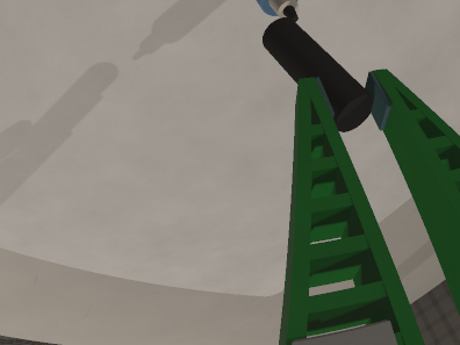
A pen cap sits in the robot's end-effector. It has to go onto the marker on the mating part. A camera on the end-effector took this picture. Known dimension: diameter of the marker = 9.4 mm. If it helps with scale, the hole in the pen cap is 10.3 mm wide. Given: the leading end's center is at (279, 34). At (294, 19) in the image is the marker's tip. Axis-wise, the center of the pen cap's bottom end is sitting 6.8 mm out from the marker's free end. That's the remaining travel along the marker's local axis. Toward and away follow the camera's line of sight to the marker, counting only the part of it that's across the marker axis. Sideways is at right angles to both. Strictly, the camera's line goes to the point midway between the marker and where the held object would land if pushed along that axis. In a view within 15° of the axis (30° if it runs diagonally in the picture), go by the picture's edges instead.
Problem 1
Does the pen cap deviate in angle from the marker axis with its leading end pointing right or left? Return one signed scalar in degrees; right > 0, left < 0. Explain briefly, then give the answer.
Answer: Leading end at (279, 34)
30 mm back along its center line: (329, 85)
If it were straight, that would be at (314, 90)
The difference has a component of 14.7 px right
At about 3.39 px/mm, that's 14.7 / 3.39 = 4.3 mm
Its tail end leans asin(4.3 / 30) = 8° that way, so its leading end points left
Answer: -8
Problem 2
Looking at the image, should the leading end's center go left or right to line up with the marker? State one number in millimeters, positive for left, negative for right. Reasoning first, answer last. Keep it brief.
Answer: Leading end at (279, 34), marker at (294, 19)
Gap along the axis ≈ 6.8 mm
Pushed straight on, it lands at (272, 23)
Its miss has a component of 21.1 px left
Scale that way ≈ 2.79 px/mm
Offset = 21.1 / 2.79 = 7.6 mm
Answer: -7.6
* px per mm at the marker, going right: 2.8
